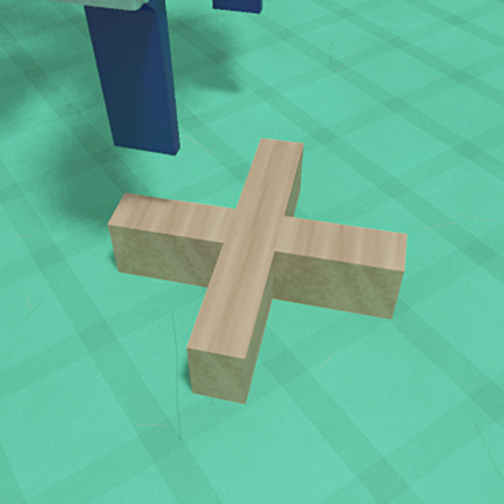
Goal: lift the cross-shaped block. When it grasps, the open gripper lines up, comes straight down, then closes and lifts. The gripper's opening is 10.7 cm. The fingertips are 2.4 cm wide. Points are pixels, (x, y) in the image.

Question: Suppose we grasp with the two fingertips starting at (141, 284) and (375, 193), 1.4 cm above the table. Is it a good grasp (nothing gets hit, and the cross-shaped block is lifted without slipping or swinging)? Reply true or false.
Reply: true
